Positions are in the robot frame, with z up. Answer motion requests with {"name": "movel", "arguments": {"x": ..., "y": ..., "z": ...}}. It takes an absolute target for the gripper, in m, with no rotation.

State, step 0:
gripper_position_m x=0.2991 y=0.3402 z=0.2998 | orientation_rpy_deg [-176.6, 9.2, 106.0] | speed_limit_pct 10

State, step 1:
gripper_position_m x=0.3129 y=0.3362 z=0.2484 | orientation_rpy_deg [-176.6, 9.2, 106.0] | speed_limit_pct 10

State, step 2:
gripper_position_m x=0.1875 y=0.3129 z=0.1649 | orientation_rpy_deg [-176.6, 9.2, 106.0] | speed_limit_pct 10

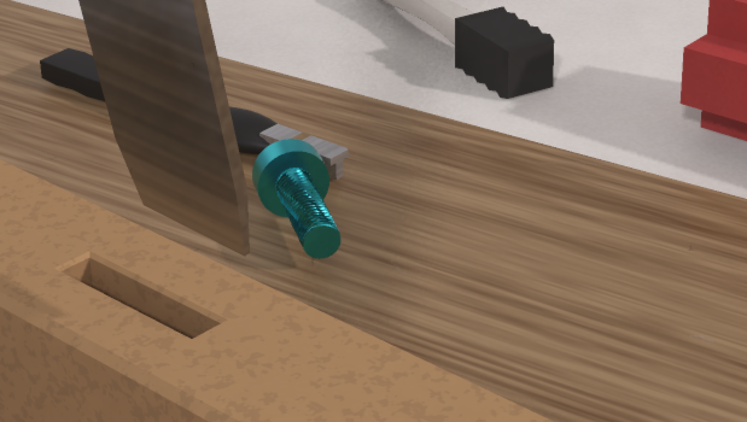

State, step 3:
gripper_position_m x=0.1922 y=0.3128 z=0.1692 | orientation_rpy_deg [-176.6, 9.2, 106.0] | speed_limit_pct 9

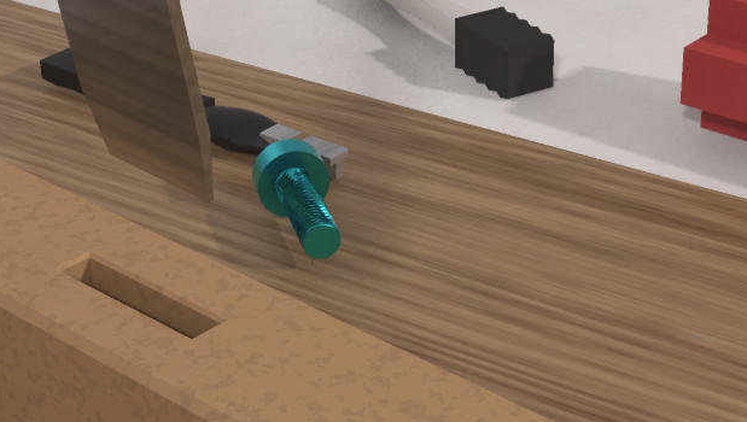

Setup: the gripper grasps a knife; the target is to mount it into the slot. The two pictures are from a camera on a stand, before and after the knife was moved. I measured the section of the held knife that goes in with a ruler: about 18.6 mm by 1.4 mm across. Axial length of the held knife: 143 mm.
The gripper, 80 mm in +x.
{"name": "movel", "arguments": {"x": 0.2722, "y": 0.3128, "z": 0.1692}}
